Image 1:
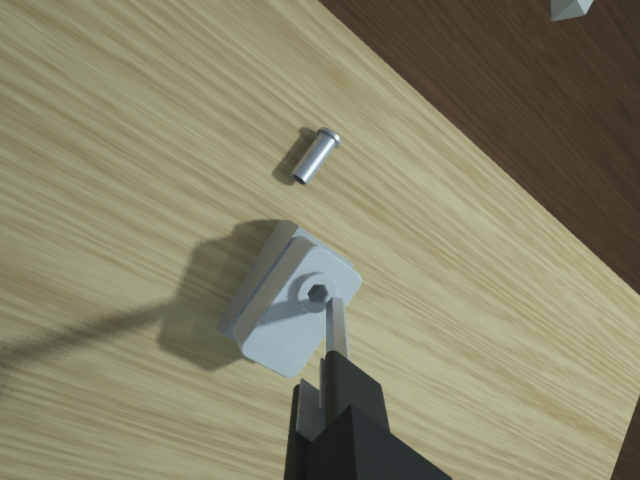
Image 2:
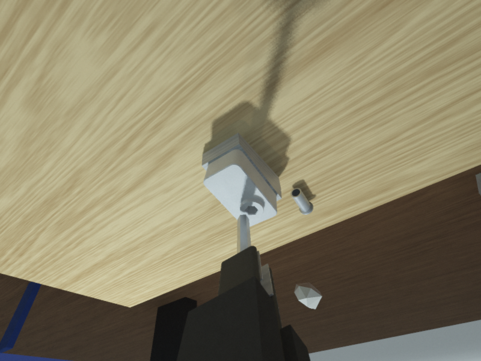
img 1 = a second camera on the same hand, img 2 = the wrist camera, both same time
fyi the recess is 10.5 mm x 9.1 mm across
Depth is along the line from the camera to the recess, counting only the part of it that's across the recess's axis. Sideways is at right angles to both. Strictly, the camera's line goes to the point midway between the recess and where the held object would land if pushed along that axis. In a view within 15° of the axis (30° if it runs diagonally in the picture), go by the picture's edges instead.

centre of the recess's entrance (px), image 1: (317, 294)
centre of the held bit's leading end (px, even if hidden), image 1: (335, 304)
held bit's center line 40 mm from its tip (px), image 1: (337, 347)
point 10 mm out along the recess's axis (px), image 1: (325, 301)
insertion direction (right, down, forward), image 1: [-0.36, -0.24, 0.90]
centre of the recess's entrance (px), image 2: (251, 210)
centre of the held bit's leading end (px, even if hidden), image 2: (243, 218)
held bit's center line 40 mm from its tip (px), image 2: (244, 243)
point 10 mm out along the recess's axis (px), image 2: (251, 219)
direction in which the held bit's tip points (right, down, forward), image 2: [0.00, -0.29, 0.96]
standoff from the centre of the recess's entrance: 5 mm
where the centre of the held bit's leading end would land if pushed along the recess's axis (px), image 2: (243, 215)
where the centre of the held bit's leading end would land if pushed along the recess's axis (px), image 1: (332, 301)

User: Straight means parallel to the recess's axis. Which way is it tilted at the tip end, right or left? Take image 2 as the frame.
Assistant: left

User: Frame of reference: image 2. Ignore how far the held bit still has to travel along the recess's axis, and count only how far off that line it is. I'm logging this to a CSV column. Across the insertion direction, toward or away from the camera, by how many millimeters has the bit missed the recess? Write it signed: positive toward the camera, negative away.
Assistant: -6

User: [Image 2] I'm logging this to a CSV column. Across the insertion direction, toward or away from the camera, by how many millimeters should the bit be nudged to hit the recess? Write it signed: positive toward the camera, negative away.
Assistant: 6

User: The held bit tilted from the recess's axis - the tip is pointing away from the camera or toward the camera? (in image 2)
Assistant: away

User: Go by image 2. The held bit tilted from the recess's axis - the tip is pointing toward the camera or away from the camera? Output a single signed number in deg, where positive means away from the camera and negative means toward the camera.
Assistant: 21
